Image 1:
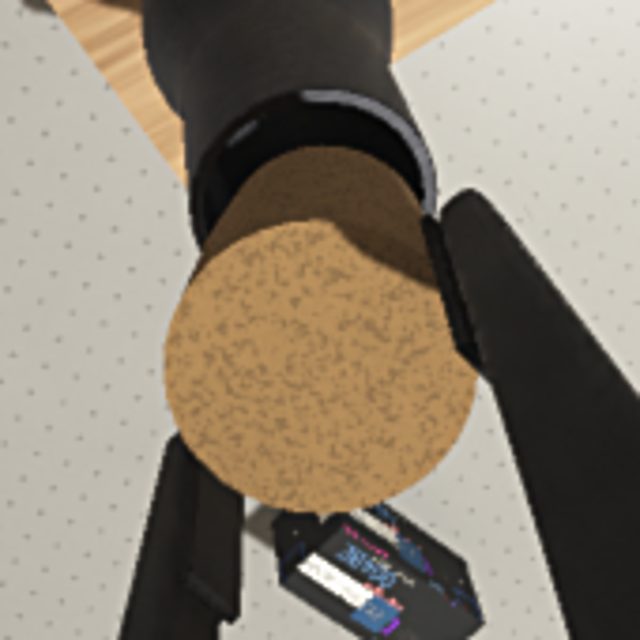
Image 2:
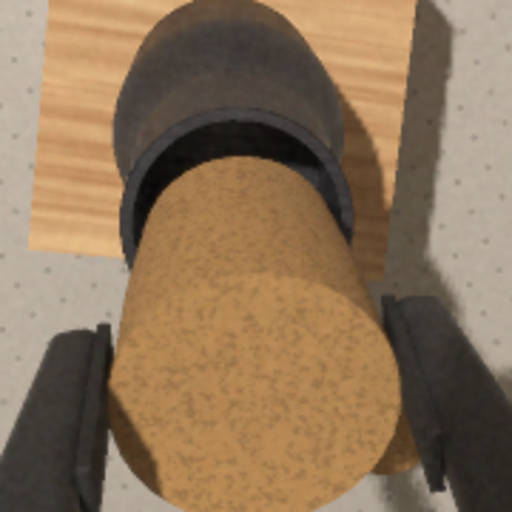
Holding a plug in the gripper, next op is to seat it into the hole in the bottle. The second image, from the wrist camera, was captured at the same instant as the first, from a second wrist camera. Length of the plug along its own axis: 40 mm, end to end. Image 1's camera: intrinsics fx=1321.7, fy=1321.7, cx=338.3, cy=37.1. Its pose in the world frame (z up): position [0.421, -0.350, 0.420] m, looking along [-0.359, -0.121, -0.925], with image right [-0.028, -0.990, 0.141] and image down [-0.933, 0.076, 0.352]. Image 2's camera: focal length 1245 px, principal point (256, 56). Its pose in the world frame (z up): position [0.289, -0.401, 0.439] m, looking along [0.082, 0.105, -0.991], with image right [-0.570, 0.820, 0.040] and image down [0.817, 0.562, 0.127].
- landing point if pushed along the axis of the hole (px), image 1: (314, 203)
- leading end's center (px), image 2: (239, 244)
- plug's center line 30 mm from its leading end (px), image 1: (321, 333)
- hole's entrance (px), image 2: (237, 223)
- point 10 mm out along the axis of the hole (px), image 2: (238, 240)
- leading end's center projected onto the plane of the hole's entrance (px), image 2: (237, 223)
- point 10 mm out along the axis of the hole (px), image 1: (323, 236)
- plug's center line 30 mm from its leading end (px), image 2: (250, 358)
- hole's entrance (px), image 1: (315, 203)
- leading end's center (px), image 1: (325, 243)
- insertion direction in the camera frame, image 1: [-0.14, -0.35, 0.93]
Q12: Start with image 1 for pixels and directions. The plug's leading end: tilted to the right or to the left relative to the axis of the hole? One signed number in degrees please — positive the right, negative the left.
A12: 6
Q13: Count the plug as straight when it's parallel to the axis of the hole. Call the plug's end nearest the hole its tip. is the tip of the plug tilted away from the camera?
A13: yes
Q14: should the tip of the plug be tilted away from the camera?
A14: no
